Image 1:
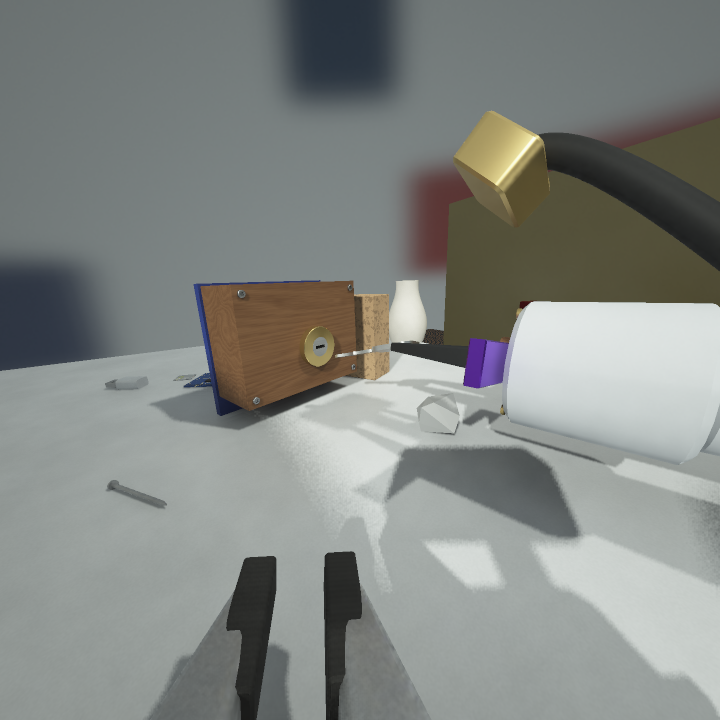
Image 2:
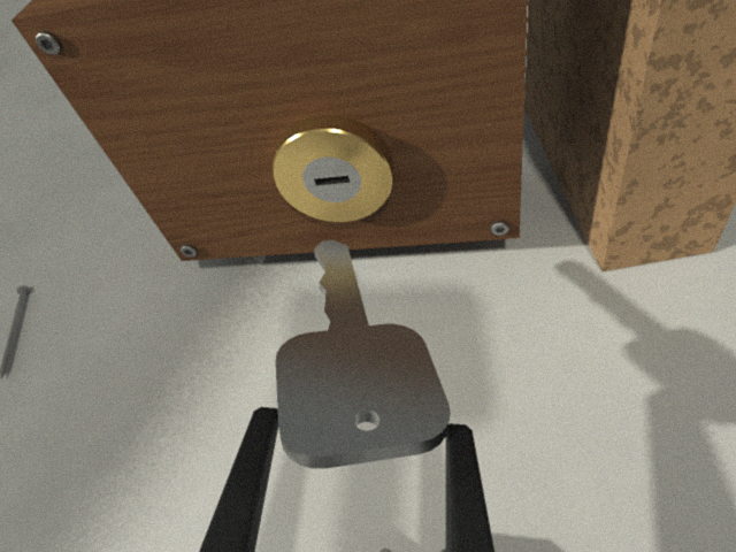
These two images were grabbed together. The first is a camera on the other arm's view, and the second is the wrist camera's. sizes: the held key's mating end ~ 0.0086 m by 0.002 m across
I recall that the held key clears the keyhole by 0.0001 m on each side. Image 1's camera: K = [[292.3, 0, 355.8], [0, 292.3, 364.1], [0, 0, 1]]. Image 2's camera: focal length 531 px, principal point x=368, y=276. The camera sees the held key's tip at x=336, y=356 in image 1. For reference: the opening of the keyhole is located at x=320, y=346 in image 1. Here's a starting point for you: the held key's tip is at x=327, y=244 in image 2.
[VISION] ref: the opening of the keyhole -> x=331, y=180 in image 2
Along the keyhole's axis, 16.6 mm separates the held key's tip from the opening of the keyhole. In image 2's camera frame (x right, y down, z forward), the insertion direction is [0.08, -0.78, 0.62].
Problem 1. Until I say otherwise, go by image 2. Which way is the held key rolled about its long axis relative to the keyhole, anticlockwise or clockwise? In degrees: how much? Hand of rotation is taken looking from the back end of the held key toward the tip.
clockwise, 12°
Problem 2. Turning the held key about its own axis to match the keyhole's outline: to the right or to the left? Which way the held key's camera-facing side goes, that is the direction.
left
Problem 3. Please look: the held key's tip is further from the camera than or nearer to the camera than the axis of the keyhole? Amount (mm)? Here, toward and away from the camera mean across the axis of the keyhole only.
further, 4.9 mm
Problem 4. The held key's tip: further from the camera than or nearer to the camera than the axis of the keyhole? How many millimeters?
further, 4.9 mm
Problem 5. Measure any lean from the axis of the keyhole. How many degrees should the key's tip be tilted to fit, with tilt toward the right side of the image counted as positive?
12°
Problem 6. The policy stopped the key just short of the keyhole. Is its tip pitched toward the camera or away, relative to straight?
Its tip is pitched away from the camera.
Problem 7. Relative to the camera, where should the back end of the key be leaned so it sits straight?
Away from the camera
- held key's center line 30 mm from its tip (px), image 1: x=374, y=350
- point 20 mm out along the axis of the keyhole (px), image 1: x=339, y=349
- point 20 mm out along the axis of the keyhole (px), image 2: x=320, y=239
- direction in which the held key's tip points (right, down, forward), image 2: [-0.18, -0.58, 0.80]
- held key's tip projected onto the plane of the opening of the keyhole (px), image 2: x=336, y=196
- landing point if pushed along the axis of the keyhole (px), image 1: x=320, y=353
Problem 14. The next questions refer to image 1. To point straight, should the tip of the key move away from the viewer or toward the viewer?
away
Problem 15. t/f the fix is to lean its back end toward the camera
true
